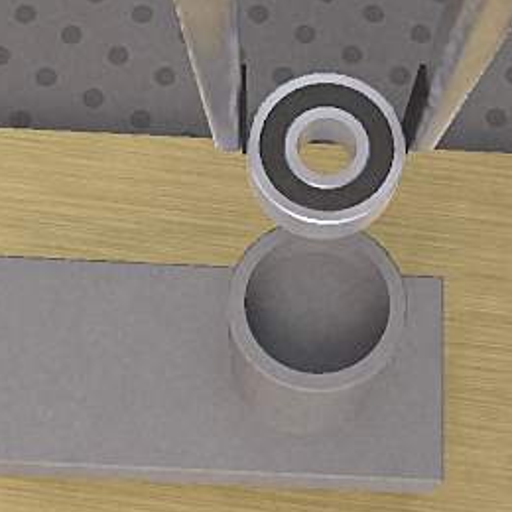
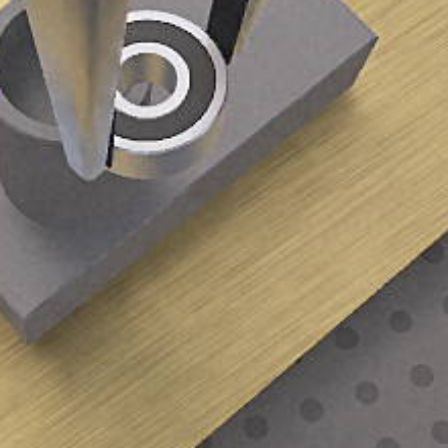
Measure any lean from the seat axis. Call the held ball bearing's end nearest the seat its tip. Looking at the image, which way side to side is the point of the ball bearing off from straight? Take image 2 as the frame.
Right
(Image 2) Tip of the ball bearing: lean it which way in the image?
Left
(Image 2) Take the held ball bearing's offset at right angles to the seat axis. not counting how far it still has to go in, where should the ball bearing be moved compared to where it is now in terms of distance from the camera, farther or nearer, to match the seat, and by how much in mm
farther, 12.7 mm
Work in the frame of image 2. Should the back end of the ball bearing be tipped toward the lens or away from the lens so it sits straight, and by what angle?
Toward the lens, 3°
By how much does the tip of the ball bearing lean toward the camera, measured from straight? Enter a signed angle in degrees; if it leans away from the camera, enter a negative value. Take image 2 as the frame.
3°
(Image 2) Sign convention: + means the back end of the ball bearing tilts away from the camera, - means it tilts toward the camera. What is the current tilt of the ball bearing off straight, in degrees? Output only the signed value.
+3
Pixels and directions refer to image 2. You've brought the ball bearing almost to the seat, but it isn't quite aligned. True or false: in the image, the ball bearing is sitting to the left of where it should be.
False
